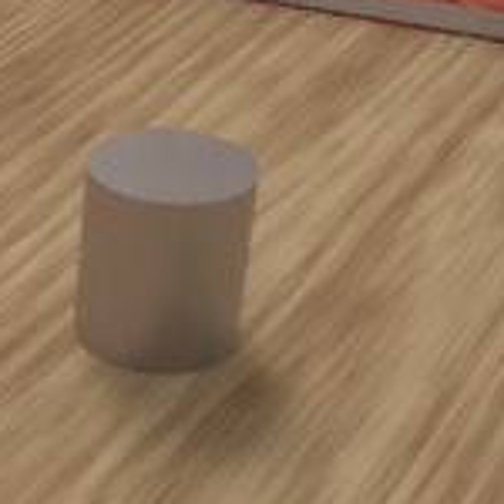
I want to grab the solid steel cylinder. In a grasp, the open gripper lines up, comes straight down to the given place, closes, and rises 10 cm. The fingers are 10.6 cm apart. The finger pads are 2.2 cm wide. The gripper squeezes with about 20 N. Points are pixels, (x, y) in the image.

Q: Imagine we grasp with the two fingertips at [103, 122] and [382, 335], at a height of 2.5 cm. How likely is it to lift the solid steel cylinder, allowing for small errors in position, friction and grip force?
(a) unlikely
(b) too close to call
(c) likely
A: b
